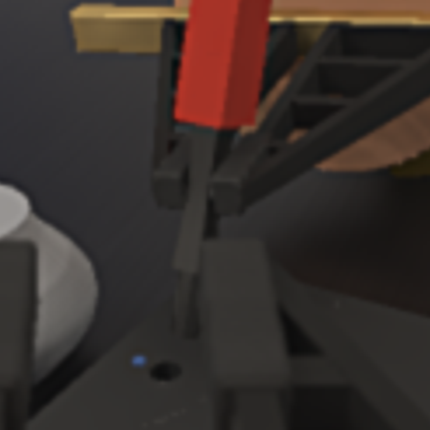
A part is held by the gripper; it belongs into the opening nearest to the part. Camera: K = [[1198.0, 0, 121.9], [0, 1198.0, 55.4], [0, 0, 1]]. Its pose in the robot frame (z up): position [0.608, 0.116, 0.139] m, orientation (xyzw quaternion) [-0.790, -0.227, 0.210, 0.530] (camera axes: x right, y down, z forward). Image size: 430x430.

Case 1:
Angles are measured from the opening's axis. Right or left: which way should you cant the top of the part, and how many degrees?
Left, 12.9 degrees

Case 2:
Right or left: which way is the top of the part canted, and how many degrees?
Right, 12.9 degrees
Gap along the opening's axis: 3.3 mm

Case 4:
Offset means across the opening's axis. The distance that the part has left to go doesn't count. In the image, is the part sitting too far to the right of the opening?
Yes

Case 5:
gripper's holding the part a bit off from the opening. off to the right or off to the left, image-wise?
to the right

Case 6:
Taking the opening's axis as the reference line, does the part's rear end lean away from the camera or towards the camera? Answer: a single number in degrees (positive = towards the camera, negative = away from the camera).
-17.0

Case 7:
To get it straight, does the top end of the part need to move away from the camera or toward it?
Toward
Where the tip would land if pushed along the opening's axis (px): (186, 350)
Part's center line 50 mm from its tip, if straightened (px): (161, 66)

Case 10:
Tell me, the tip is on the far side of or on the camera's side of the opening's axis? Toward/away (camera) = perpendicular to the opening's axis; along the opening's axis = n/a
Far side

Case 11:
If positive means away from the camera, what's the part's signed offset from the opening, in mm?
+5.6 mm

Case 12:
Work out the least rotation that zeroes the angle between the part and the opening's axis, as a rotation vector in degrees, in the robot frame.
[21, -1, 0]

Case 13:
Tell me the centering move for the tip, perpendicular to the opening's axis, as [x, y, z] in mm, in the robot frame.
[0.2, -6.8, 0.0]
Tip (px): (184, 334)
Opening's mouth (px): (165, 371)

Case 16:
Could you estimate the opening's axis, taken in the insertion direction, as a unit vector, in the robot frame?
[0.00, 0.00, -1.00]

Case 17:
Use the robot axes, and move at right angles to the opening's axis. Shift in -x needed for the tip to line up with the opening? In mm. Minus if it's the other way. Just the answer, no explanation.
-0.2
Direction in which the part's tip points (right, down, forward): [-0.14, 0.99, 0.06]
